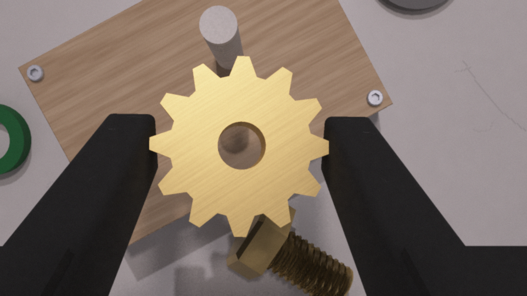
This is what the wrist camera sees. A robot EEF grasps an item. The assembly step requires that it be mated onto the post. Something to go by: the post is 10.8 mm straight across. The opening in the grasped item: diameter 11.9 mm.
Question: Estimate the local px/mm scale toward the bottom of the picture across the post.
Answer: 3.5

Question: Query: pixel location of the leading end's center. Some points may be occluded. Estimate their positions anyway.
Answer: (239, 148)

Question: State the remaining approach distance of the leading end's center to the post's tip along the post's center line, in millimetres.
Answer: Unclear from nearly end-on: about 1 to 16 mm. A side view would help.

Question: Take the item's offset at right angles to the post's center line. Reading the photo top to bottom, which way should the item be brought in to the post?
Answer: Toward the top

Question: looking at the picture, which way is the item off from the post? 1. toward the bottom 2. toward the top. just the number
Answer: 1

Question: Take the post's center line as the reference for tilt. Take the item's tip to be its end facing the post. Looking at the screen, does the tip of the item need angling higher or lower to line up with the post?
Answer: Higher

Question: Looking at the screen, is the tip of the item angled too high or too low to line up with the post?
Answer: Too low

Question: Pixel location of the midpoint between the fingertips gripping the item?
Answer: (240, 143)

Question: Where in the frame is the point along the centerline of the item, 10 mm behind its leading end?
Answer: (241, 145)

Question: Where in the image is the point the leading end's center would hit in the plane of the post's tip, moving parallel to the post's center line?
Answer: (240, 147)

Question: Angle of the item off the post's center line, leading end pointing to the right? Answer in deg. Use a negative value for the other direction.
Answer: -6

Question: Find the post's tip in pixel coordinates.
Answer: (218, 24)
